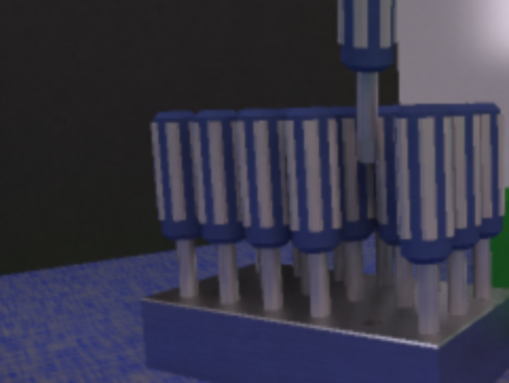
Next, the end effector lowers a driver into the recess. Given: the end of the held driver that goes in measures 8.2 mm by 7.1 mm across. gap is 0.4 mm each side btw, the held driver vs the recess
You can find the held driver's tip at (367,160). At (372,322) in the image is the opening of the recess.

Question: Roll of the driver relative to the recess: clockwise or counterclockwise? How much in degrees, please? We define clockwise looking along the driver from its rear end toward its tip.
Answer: Unclear from this view: somewhere between 38° clockwise and 10° counterclockwise. I'd look again from closer, or from another side.
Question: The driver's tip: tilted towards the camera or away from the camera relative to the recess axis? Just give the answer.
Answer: Away
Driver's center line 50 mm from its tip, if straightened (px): (362,34)
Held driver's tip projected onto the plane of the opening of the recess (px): (374,316)
